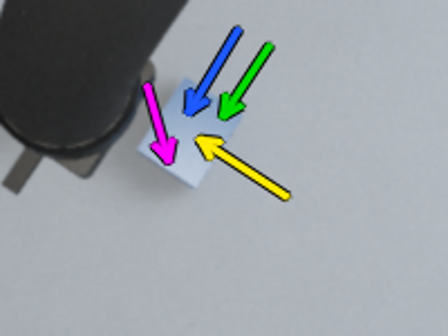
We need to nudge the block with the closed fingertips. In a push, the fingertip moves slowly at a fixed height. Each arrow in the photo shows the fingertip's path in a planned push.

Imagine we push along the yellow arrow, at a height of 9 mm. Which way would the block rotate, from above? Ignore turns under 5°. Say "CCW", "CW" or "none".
none
